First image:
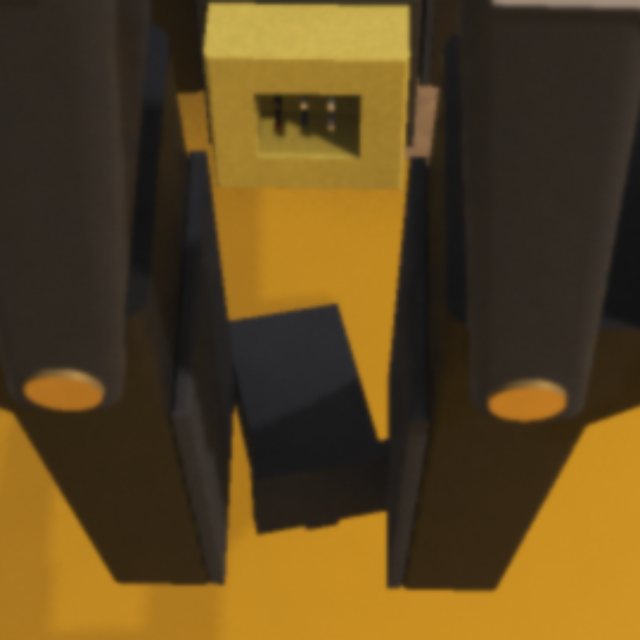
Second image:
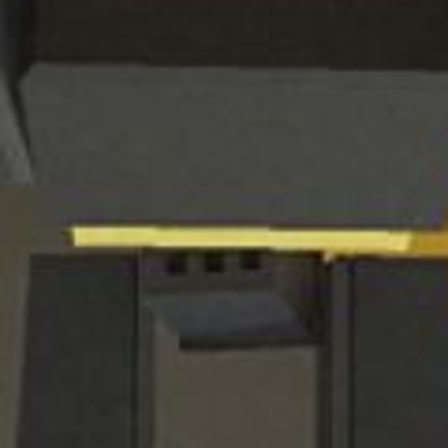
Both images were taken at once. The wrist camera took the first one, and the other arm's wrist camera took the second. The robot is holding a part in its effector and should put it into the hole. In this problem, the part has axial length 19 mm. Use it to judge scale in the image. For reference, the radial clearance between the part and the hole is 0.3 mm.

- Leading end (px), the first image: (281, 338)
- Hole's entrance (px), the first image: (307, 126)
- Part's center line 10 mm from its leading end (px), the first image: (302, 419)
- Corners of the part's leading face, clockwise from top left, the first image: (223, 319), (337, 300), (335, 356), (227, 374)
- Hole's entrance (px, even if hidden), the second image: (242, 111)
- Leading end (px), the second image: (207, 244)
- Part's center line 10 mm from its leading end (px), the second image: (233, 274)
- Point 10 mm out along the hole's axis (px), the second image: (237, 158)
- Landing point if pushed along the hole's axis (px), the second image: (216, 115)
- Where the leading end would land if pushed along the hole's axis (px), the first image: (291, 124)
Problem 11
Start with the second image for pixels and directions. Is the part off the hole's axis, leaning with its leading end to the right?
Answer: No
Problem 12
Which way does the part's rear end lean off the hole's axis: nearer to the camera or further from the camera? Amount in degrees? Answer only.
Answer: Further, 2.2°
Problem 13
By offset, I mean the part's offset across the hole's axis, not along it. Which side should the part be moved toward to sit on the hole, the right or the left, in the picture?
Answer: right
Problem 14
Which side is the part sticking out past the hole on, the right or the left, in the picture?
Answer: left
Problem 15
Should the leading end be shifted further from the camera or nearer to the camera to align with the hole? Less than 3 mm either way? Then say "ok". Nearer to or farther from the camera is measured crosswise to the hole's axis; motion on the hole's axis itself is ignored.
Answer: ok
